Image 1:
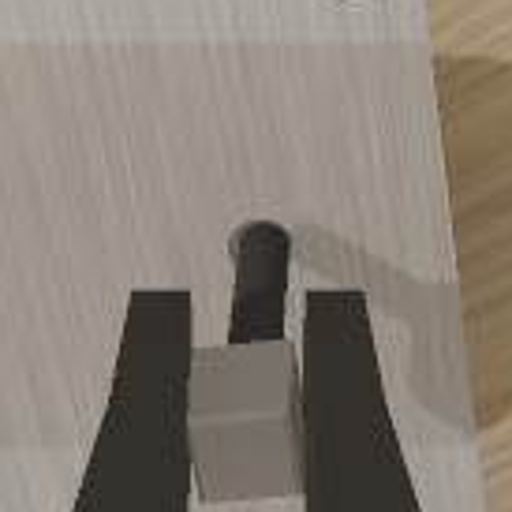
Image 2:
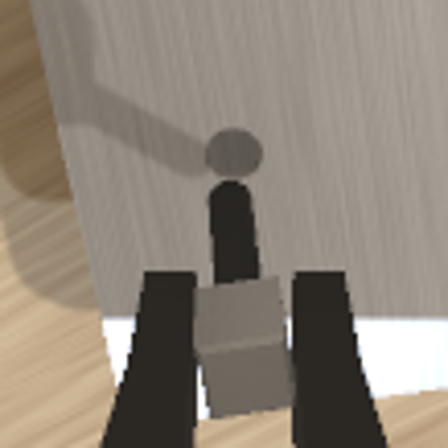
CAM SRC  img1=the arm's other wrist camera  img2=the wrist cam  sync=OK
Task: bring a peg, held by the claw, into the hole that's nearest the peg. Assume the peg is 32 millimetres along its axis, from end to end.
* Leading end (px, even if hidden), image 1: (265, 242)
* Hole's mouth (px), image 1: (261, 249)
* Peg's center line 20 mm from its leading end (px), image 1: (252, 371)
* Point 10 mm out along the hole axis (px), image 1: (261, 309)
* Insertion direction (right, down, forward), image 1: [-0.02, -0.45, 0.89]
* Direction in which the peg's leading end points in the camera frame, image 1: [0.04, -0.44, 0.89]
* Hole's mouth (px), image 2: (233, 154)
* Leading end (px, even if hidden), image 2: (229, 197)
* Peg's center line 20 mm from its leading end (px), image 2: (240, 306)
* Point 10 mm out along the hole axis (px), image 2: (232, 203)
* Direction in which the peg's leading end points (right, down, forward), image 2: [-0.07, -0.45, 0.89]
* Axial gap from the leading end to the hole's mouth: 3.7 mm
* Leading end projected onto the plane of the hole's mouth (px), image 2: (230, 179)
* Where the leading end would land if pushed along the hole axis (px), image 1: (264, 221)
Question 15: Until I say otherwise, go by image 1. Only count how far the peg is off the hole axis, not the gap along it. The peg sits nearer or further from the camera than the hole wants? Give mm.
Nearer, 2.9 mm.
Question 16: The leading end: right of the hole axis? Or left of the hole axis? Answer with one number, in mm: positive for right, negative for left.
0.4
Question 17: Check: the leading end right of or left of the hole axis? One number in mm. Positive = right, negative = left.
0.4
